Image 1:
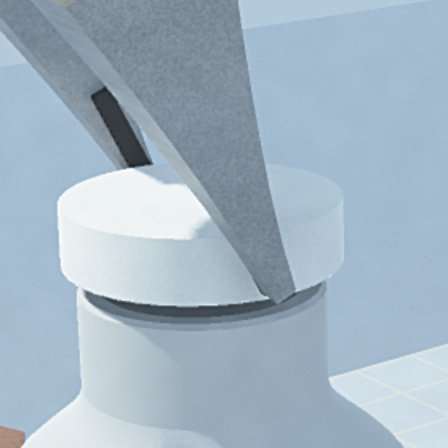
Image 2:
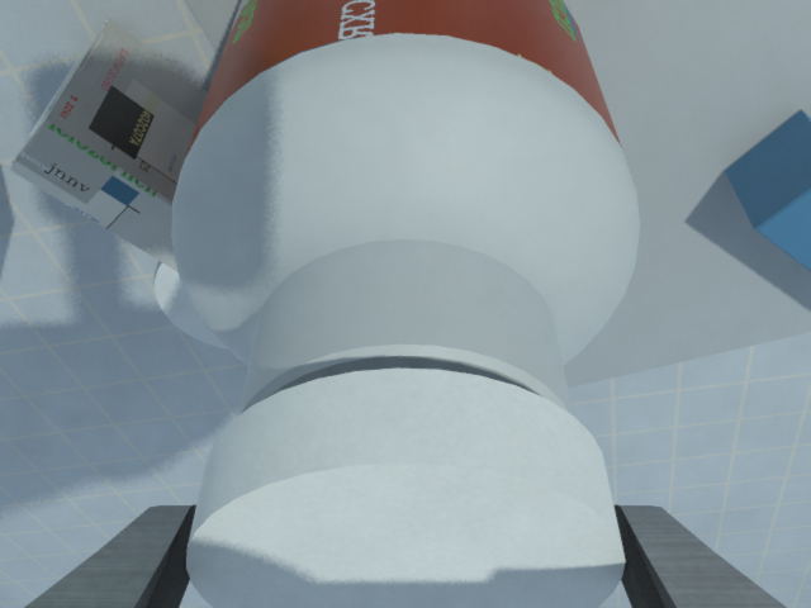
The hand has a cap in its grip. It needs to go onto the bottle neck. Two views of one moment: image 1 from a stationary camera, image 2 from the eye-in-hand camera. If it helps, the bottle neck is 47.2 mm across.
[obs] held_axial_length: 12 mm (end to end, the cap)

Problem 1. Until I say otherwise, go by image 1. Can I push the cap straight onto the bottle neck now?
Yes. It's lined up and straight, so slide it straight on.
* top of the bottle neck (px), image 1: (201, 283)
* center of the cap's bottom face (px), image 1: (202, 259)
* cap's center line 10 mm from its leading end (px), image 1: (200, 208)
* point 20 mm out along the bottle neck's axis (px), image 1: (197, 180)
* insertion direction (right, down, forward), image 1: [0.04, 0.97, 0.25]
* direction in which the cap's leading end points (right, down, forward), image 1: [0.04, 0.97, 0.25]
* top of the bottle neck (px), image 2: (405, 461)
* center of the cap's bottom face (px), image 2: (405, 491)
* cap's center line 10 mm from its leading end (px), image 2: (405, 562)
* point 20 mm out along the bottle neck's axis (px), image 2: (405, 605)
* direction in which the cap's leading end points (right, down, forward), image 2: [0.00, -0.71, 0.70]
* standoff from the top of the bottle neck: 5 mm
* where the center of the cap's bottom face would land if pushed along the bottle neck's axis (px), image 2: (405, 462)
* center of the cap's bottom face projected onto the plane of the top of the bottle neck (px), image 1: (202, 282)

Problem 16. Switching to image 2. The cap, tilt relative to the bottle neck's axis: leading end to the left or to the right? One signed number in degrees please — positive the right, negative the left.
0

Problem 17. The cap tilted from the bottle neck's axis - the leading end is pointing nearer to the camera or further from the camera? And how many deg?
0°
